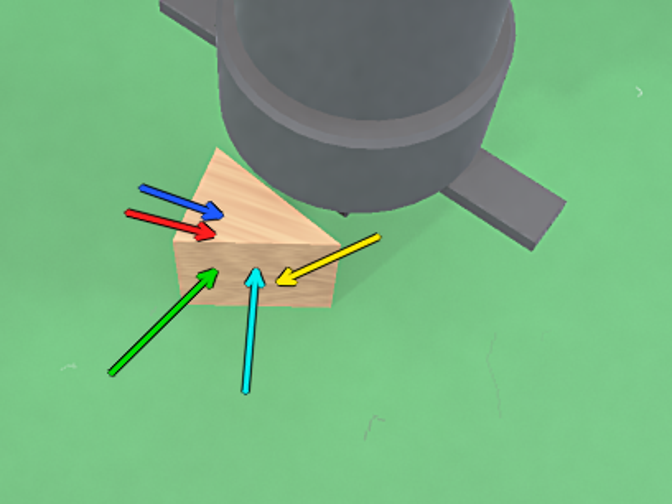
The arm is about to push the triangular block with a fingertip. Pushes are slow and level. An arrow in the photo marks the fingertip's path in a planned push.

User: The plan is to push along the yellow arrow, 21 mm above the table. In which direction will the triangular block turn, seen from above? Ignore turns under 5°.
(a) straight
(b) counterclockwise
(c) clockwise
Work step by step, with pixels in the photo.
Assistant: The push goes from [377, 236] to [279, 281].
In the photo, it goes mostly left.
The center of mass is at [243, 245].
The push's line passes below the center of mass.
Pushing left, below the center of mass, turns it clockwise.
Answer: c
